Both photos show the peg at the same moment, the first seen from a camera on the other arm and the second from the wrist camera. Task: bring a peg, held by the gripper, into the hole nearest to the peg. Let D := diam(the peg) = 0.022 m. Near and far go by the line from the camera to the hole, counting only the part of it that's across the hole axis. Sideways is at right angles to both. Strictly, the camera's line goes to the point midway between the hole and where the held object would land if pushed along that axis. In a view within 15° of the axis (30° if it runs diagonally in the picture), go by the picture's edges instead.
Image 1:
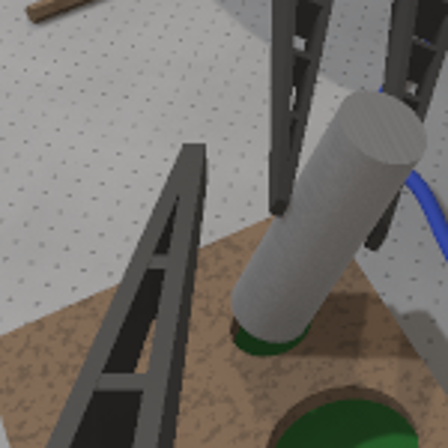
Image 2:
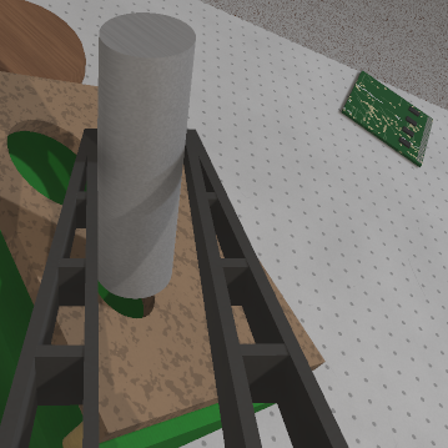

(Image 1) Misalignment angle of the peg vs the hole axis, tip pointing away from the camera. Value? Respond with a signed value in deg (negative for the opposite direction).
15
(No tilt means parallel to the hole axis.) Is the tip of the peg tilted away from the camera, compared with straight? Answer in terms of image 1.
Yes
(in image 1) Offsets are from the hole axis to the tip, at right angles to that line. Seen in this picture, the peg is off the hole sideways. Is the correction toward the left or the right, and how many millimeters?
Toward the left, 1 mm
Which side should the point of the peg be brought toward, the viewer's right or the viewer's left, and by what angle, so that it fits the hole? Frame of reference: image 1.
The viewer's right, 29°
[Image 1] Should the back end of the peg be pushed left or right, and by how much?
Left, 29°
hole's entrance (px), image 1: (271, 323)
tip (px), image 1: (270, 307)
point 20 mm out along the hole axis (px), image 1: (255, 274)
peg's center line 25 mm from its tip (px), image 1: (303, 253)
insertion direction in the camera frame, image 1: [0.14, 0.74, 0.66]
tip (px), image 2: (133, 269)
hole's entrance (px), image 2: (123, 284)
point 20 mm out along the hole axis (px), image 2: (163, 243)
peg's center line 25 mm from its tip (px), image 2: (137, 202)
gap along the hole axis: 7 mm
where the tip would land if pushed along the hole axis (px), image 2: (120, 283)
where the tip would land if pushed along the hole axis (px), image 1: (275, 323)
